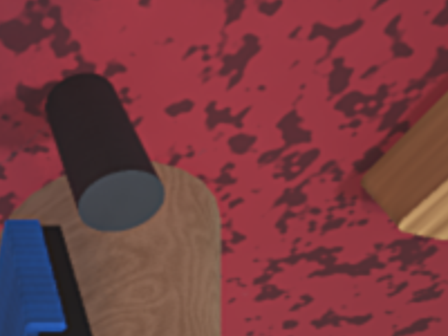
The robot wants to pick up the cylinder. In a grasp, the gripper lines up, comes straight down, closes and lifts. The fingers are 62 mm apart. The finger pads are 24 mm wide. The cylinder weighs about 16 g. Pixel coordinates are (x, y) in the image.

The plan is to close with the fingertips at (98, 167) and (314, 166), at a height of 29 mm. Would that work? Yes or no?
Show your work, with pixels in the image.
Way in: a finger hits the cylinder at (123, 172).
Answer: No
